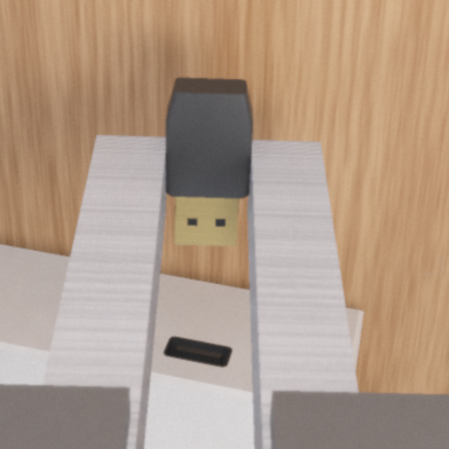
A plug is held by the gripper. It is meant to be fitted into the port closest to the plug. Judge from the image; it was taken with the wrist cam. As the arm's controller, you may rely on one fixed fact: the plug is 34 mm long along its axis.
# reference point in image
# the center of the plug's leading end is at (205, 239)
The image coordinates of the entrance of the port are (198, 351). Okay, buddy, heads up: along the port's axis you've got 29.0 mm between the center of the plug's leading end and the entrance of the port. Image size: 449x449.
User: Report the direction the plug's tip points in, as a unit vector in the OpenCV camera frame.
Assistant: [-0.04, 0.87, 0.50]

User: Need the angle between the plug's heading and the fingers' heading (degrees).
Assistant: 90°

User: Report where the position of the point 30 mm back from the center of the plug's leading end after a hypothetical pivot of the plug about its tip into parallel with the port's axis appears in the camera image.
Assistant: (210, 104)

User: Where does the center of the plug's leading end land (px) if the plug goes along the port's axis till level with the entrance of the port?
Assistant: (202, 351)

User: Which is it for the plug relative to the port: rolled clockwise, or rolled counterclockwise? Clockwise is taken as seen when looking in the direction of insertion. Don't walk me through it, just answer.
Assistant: counterclockwise

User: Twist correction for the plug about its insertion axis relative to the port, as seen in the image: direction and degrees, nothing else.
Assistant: clockwise 14°

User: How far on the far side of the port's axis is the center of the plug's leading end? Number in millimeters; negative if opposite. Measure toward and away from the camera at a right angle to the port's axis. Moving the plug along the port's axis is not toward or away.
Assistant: 0.1

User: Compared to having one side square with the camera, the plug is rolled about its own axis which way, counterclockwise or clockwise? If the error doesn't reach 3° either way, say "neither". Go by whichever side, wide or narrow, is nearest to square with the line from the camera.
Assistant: neither

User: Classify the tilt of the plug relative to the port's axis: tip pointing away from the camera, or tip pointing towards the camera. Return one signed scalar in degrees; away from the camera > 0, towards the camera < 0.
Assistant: 0
